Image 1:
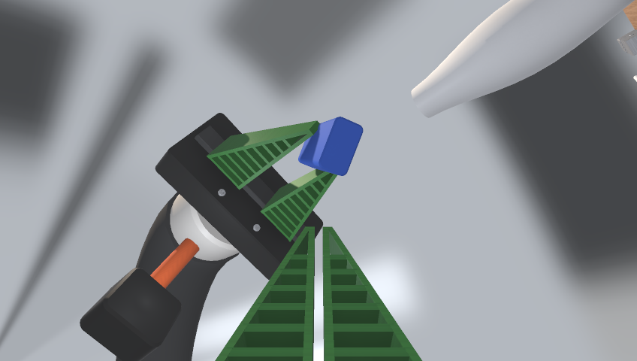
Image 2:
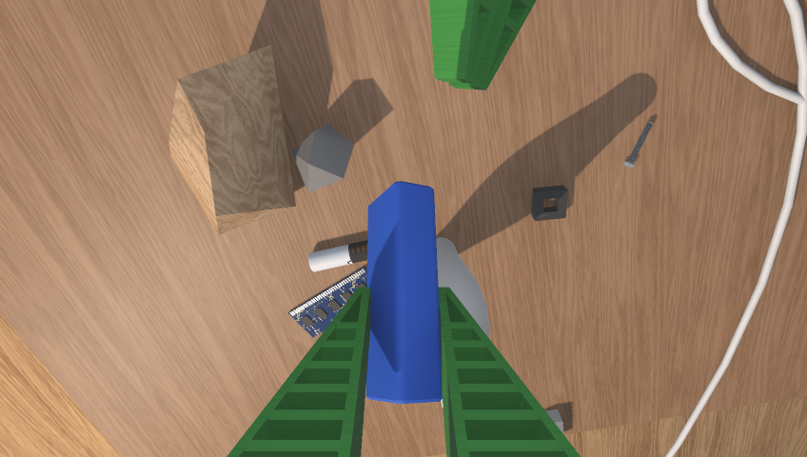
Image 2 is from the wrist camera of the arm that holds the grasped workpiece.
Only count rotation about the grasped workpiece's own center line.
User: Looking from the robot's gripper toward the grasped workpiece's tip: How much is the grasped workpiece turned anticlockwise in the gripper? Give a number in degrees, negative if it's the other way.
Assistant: -26

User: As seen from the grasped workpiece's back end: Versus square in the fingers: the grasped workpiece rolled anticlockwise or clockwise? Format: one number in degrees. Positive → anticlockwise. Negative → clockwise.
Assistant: -26

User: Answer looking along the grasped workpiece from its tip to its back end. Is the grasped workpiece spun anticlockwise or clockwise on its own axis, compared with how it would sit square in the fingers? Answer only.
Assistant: anticlockwise
